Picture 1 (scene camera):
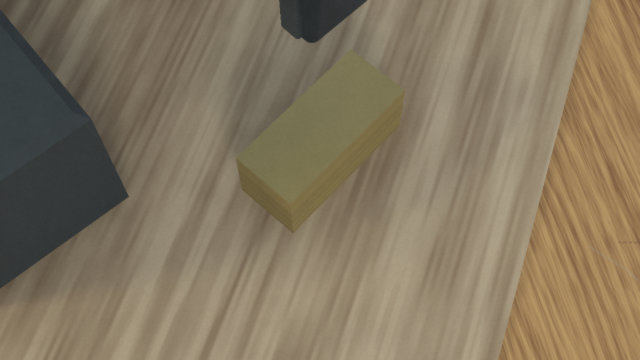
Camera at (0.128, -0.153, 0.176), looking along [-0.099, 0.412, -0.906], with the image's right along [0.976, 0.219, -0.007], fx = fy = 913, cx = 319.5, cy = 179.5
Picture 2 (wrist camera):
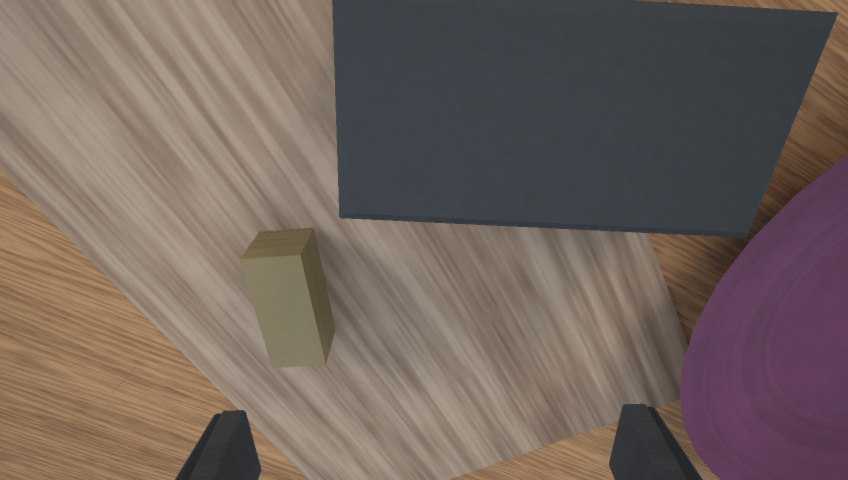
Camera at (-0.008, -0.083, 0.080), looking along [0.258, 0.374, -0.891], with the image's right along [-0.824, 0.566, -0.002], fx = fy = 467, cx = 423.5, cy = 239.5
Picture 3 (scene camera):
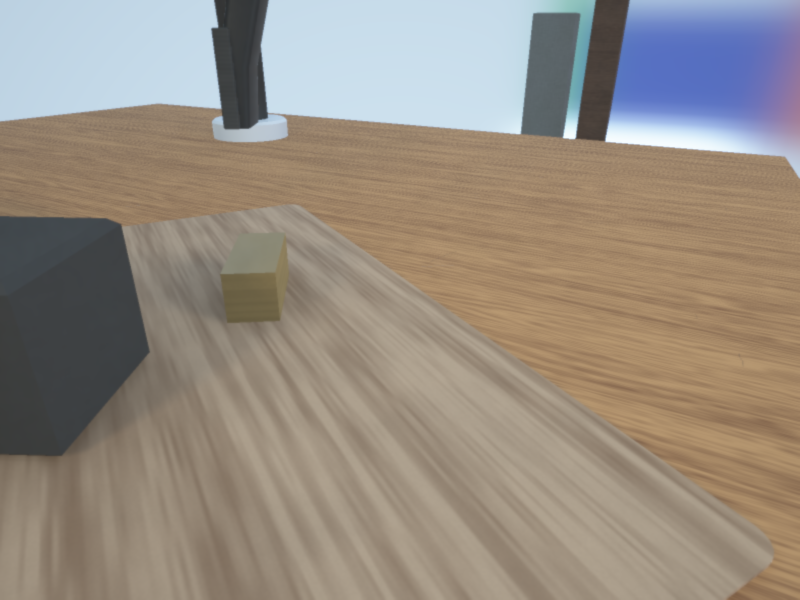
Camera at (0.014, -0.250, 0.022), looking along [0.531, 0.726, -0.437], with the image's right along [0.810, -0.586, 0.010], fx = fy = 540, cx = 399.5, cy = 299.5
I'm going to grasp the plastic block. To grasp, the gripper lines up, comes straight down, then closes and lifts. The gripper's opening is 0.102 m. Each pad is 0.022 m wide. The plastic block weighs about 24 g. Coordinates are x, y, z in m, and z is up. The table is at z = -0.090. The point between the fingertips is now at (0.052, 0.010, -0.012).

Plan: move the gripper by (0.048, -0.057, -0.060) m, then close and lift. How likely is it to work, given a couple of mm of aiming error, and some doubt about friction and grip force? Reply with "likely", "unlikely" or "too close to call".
likely
